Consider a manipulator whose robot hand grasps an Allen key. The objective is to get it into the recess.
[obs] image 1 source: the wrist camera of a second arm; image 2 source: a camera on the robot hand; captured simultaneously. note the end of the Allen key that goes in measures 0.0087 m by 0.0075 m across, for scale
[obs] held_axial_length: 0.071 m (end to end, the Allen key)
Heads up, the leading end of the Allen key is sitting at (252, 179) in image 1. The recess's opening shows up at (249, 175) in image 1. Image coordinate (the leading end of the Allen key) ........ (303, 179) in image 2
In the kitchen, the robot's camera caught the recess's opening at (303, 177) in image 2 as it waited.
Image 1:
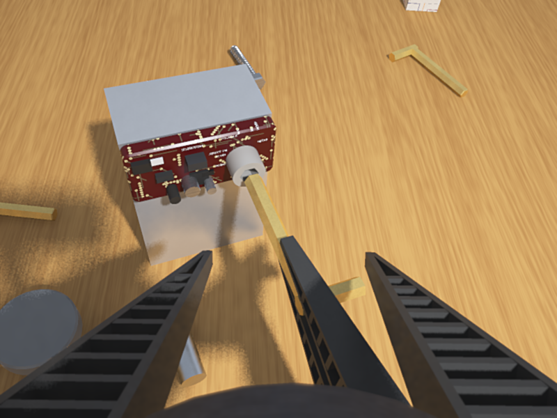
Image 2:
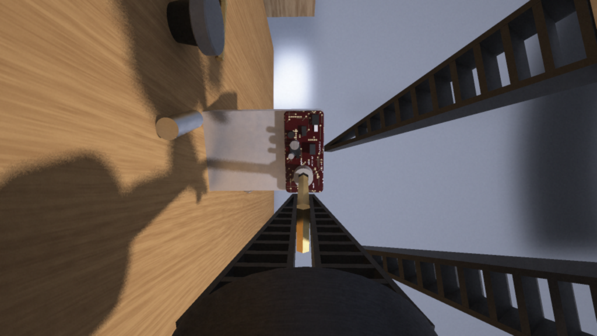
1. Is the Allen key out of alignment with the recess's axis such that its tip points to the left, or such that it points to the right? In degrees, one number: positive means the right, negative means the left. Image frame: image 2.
0

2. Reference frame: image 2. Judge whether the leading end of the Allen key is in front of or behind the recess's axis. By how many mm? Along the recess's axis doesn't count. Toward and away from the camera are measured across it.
0.7 mm behind

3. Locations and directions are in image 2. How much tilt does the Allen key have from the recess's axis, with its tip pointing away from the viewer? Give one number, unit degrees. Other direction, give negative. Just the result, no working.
0

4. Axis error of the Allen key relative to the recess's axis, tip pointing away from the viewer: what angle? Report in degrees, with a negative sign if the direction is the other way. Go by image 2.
0
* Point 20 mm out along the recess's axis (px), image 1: (263, 207)
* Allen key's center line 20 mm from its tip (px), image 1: (267, 211)
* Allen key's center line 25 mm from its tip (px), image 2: (303, 189)
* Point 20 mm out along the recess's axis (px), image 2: (303, 185)
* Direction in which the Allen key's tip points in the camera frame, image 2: [0.02, -0.26, 0.97]
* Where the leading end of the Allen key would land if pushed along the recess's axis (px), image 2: (303, 178)
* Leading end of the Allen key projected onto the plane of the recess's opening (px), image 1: (250, 174)
